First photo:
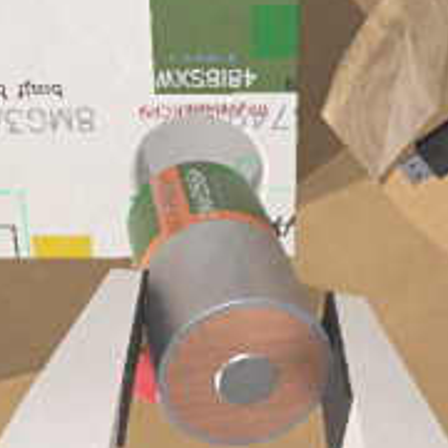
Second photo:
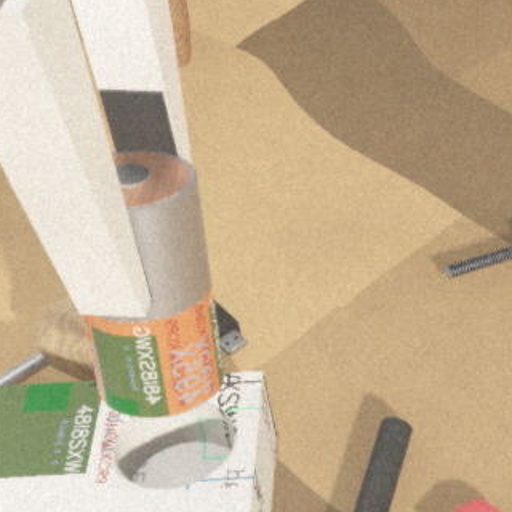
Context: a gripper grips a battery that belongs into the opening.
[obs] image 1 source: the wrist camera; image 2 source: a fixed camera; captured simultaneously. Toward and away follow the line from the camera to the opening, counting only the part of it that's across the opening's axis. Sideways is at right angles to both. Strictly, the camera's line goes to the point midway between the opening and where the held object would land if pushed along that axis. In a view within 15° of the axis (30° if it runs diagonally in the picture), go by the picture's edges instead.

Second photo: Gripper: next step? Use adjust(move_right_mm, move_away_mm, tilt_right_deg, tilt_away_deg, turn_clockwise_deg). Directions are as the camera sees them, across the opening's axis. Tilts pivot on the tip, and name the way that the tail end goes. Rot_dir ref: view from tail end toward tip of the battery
adjust(-1.5, 0.8, -6, -10, 0)
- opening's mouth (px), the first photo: (199, 177)
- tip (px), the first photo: (195, 223)
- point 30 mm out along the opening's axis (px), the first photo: (195, 228)
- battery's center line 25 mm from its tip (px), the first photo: (212, 276)
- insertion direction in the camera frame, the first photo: [0.03, -0.44, 0.90]
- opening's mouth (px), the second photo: (173, 438)
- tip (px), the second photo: (162, 382)
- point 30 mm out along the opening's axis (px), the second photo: (151, 365)
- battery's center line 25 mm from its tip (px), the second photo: (149, 304)
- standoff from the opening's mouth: 23.7 mm
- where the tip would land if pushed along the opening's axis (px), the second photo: (179, 439)
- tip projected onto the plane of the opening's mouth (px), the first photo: (199, 183)
